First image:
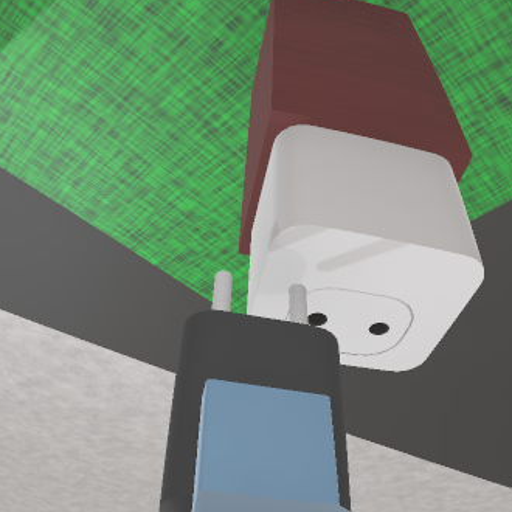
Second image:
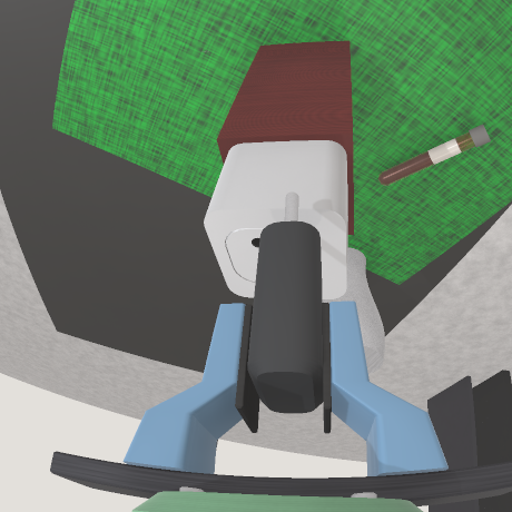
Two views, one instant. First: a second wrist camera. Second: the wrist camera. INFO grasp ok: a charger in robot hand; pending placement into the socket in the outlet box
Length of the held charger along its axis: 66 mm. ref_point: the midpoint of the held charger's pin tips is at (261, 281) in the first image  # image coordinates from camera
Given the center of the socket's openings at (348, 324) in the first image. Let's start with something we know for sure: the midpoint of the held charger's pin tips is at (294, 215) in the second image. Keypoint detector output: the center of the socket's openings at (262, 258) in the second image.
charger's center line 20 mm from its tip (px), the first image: (259, 342)
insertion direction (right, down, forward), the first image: [0.05, -0.83, 0.56]
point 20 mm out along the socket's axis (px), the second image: (255, 297)
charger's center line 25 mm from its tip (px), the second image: (292, 271)
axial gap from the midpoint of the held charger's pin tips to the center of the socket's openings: 4 mm
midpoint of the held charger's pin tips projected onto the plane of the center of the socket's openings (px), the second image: (295, 207)
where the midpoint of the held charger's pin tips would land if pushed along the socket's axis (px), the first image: (261, 269)
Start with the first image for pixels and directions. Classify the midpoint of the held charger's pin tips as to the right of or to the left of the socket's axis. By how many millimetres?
23 mm left
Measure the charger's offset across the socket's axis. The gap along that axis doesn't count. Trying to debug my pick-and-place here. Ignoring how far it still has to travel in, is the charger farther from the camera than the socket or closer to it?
Closer
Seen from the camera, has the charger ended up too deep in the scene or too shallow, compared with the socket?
Too shallow
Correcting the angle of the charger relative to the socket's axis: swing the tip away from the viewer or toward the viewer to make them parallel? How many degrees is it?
4° toward
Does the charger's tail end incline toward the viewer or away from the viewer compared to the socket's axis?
toward
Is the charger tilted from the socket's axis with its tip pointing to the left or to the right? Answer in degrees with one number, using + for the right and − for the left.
-1
